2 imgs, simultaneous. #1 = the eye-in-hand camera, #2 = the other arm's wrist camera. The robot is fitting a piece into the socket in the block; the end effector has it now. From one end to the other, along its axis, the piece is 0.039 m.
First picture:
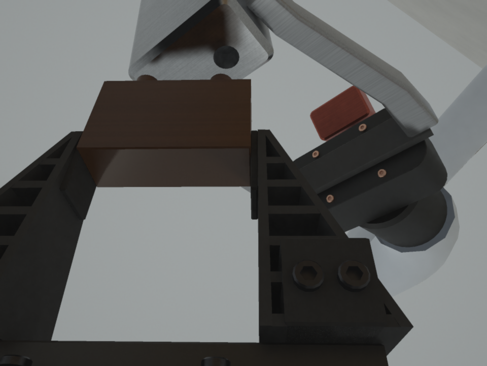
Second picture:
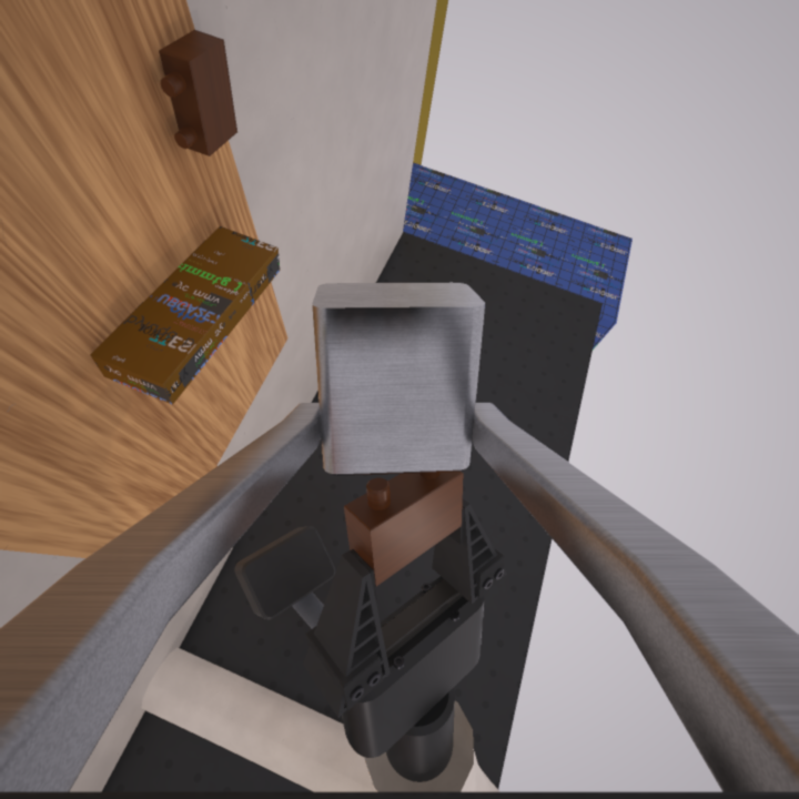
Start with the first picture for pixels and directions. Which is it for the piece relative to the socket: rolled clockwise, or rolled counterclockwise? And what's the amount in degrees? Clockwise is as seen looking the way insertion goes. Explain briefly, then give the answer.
Across its leading end, its midline runs from (137, 83) to (233, 82)
Matched to the socket, that would run from (151, 105) to (222, 57)
So it's rolled about 35° clockwise
So: 35° clockwise
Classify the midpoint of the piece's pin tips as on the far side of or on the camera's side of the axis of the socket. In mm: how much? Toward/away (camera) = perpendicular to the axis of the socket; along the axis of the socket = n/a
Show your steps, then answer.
The first picture: leading end at (184, 83), socket at (199, 76)
The second picture: leading end at (404, 468), socket at (404, 456)
Let g be the gap along the axis, d the offset away from the first picture's camera, and s the offset to the right in the first picture
s ≈ -5.1 mm
In the first picture it looks 2.2 mm out along the axis: 0.59 g + 0.81 d + 0.02 s = 2.2
In the second picture it looks 4.4 mm out along the axis: 0.84 g + 0.36 d + 0.41 s = 4.4
Solving: g = 9.5 mm, d = -4.1 mm
So: 4.1 mm to the camera's side
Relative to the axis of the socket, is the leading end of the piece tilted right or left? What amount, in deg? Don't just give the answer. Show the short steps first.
Leading end at (184, 83)
30 mm back along its center line: (172, 146)
If it were straight, that would be at (183, 147)
The difference has a component of 10.5 px left
At about 3.52 px/mm, that's 10.5 / 3.52 = 3.0 mm
Its rear end leans asin(3.0 / 30) = 6° that way, so its leading end points right
So: 6° right
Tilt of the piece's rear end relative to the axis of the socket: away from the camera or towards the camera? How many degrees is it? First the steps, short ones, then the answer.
If it were straight, the piece would be seen about 37° from end-on
It's seen about 37° from end-on
Its rear end leans 37 - 37 = 0°
So: 0°
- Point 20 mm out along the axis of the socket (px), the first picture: (200, 113)
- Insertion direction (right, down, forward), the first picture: [-0.08, -0.79, 0.61]
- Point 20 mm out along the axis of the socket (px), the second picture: (403, 503)
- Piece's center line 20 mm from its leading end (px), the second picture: (406, 509)
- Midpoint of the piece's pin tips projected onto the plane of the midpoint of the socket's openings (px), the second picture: (405, 446)
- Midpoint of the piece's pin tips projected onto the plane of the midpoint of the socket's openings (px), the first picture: (185, 66)
